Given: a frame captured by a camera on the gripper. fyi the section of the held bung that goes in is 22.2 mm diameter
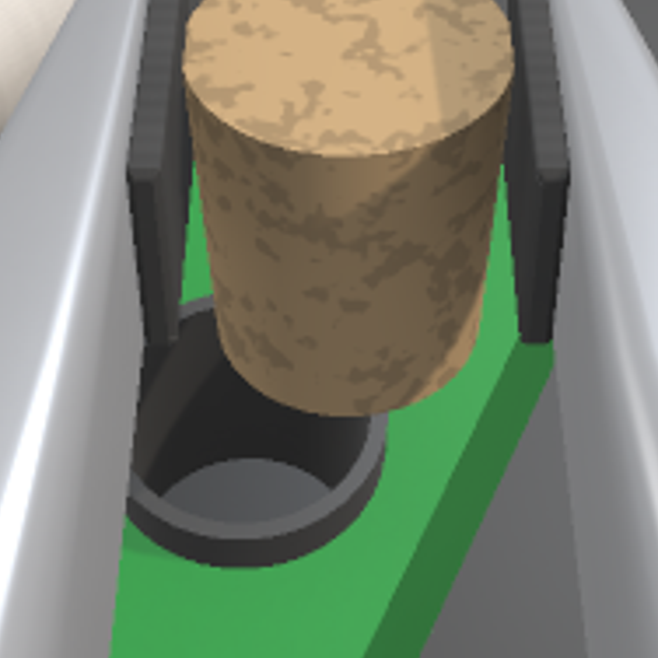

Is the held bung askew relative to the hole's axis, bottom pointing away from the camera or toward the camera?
Toward
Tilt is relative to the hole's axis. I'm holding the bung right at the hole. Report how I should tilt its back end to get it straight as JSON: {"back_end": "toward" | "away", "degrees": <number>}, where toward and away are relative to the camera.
{"back_end": "toward", "degrees": 8}
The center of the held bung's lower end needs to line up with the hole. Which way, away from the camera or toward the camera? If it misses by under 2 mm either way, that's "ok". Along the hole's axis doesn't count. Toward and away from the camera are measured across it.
Away
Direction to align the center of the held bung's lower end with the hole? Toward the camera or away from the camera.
Away
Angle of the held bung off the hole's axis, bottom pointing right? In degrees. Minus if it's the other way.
1
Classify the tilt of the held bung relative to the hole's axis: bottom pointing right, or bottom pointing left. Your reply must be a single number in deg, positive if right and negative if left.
1
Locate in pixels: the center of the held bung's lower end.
(348, 314)
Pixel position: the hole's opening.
(244, 408)
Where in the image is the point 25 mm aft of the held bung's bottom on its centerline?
(348, 69)
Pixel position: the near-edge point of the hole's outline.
(240, 523)
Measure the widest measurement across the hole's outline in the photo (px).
254 px
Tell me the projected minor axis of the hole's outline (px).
217 px
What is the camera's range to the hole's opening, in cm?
16.1 cm
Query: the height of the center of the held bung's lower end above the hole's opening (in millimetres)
18.4 mm
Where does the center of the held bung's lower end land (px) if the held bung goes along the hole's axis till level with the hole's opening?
(342, 437)
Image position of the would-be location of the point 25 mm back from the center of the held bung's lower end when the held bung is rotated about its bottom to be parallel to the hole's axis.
(358, 104)
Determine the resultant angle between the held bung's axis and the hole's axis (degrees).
8°
